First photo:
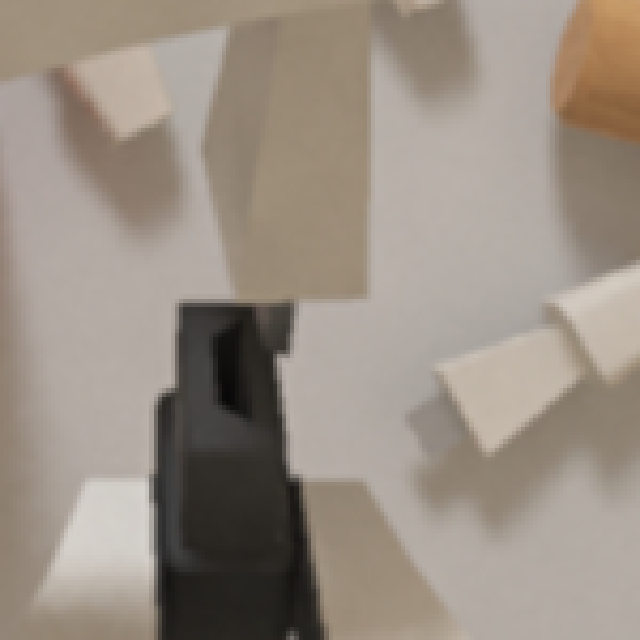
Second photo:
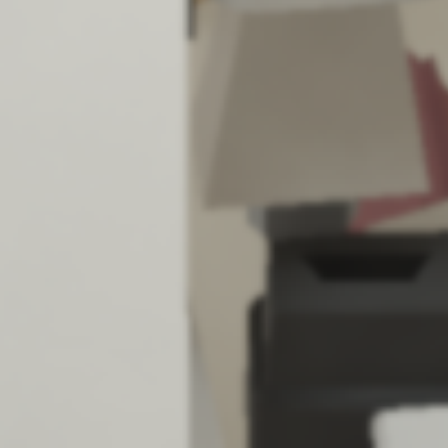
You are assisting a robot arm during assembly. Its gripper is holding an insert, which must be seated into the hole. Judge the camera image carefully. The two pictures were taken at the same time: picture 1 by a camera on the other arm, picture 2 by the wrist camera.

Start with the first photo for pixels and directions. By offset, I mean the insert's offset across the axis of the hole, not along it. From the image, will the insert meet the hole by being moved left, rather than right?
Yes
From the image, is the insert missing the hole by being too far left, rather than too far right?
No
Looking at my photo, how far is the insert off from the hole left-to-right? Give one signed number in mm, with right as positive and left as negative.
+2.5 mm
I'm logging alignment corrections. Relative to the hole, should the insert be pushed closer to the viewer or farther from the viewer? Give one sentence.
It should be pushed closer to the viewer.
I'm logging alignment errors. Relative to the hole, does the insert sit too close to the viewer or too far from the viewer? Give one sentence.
It sits too far from the viewer.
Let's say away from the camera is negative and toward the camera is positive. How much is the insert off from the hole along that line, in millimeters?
-5.2 mm
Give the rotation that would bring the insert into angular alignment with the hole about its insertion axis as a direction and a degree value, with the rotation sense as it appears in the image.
clockwise 5 deg
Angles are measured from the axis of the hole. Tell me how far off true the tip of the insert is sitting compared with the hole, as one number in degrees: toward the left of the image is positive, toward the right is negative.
2°
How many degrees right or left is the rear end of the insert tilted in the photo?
2° right.
